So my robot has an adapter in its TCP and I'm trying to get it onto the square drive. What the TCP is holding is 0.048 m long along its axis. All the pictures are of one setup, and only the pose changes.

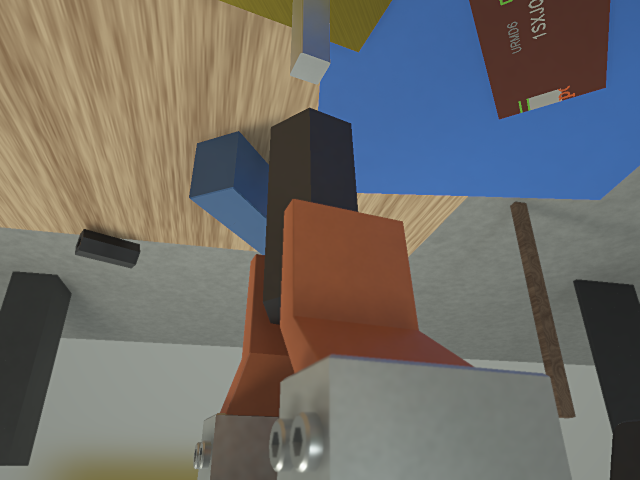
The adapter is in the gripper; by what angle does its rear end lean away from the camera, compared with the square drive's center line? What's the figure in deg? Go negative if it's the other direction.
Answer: -5
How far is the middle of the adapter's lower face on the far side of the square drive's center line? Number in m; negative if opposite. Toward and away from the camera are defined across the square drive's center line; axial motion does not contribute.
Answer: -0.004
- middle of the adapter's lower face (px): [312, 140]
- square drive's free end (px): [309, 69]
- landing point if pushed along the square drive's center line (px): [312, 59]

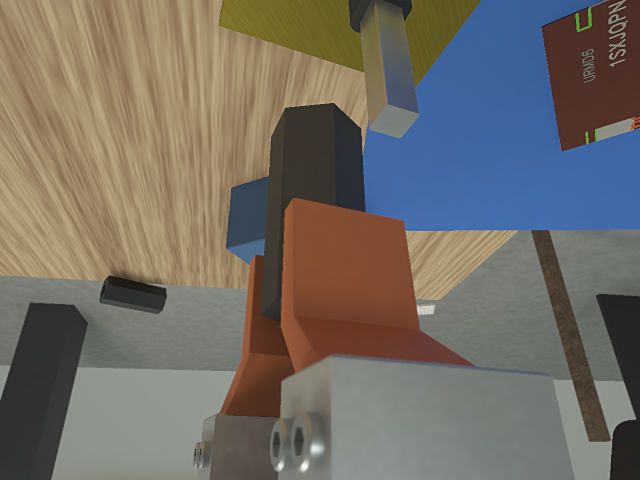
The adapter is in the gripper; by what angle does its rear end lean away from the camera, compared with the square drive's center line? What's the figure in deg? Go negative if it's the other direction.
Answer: +2
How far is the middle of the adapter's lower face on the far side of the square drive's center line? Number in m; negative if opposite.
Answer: 0.000
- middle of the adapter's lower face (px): [315, 132]
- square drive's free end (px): [393, 122]
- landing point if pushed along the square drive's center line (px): [315, 130]

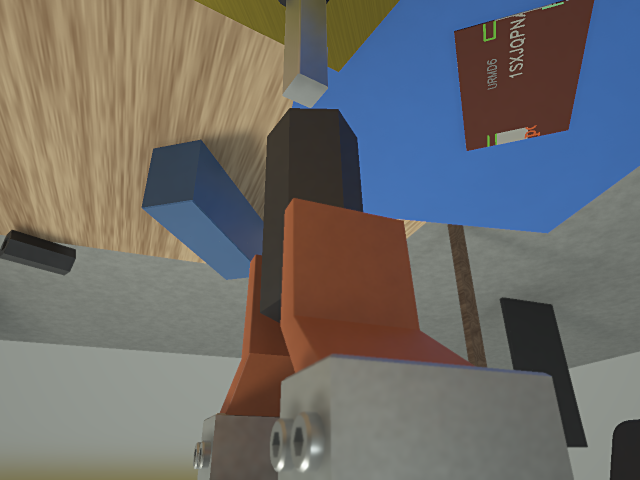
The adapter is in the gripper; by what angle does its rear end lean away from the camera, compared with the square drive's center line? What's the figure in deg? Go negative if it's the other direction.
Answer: -2
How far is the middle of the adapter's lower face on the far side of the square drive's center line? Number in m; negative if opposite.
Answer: 0.000
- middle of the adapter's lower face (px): [312, 136]
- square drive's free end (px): [305, 91]
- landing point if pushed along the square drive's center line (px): [312, 91]
